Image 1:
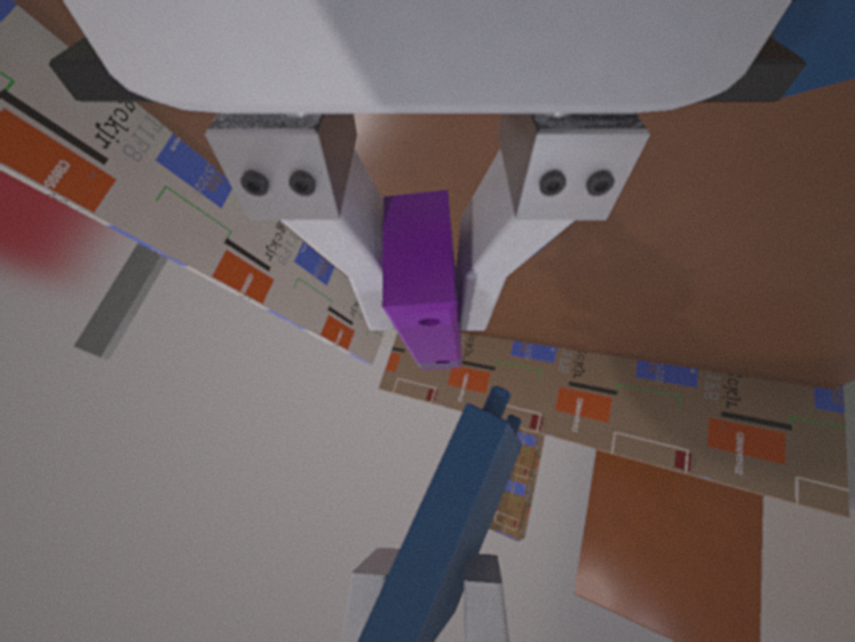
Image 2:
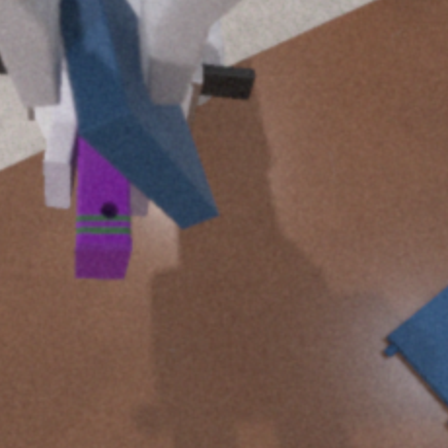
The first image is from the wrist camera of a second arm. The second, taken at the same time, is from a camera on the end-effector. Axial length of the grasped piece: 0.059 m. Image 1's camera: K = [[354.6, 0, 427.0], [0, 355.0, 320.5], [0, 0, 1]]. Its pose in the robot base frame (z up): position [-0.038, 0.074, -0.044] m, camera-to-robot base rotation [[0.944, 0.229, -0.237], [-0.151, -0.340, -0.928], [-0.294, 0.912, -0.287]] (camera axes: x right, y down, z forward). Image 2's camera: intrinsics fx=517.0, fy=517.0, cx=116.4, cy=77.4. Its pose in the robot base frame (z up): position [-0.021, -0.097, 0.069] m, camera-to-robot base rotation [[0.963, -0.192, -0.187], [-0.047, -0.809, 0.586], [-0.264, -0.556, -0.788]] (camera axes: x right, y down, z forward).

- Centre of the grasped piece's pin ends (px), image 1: (510, 405)
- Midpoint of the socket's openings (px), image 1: (437, 345)
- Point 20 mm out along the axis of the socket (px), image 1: (440, 419)
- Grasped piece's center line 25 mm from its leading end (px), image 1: (472, 493)
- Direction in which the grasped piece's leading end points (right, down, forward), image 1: [0.45, -0.86, 0.24]
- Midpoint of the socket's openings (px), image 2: (109, 149)
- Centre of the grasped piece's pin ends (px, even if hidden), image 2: (181, 145)
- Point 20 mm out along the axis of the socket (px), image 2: (113, 115)
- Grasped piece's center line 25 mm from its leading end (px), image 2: (146, 101)
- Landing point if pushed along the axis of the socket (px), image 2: (172, 171)
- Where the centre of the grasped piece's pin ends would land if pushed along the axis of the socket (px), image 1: (503, 348)
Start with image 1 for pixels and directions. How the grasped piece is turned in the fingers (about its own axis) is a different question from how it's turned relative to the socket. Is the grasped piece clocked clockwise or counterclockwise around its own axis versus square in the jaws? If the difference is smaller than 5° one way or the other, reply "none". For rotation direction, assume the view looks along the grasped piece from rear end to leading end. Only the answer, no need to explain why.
Counterclockwise
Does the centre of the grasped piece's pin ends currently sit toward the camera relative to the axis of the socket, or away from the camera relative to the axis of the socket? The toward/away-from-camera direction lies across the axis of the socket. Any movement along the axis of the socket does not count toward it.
Away
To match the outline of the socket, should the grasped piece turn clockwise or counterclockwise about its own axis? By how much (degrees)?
11° clockwise
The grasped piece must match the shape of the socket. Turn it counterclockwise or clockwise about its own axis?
Clockwise
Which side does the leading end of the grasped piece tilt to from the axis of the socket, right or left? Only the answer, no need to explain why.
Right
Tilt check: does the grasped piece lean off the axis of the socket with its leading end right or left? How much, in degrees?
29° right
